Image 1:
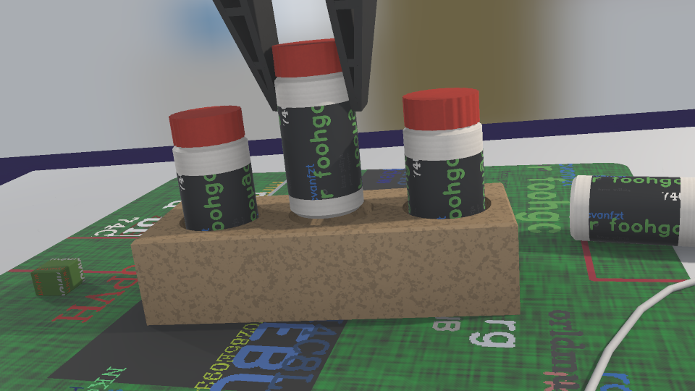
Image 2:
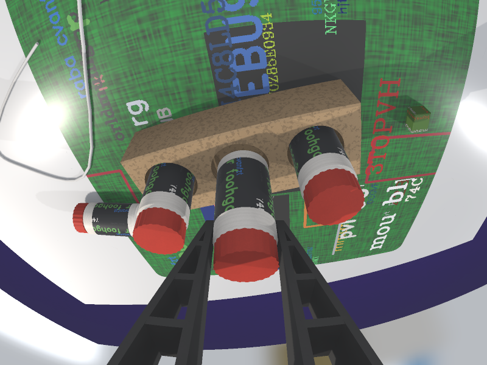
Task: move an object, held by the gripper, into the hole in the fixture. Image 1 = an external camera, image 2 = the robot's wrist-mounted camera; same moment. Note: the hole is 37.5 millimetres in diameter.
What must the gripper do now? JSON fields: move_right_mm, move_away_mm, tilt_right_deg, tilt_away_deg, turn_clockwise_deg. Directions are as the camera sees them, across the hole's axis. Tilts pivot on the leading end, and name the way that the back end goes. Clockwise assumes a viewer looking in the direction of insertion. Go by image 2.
{"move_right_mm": -1.6, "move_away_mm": 0.0, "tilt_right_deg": 0, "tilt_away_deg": 0, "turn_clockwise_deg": 0}
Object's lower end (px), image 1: [327, 208]
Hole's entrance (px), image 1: [331, 210]
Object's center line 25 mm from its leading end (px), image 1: [321, 152]
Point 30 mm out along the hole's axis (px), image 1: [323, 143]
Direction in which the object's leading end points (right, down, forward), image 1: [0.10, 0.95, 0.28]
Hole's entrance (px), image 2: [240, 167]
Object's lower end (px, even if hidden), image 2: [242, 168]
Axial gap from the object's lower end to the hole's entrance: 1.2 mm
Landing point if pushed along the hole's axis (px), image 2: [242, 167]
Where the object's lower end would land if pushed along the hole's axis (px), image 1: [327, 210]

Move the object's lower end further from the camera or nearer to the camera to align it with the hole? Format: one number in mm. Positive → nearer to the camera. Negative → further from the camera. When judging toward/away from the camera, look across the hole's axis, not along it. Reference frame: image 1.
0.7

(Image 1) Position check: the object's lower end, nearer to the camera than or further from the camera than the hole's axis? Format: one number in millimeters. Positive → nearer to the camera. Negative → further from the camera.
-0.7

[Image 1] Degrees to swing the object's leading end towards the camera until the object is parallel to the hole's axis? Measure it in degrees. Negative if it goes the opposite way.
0
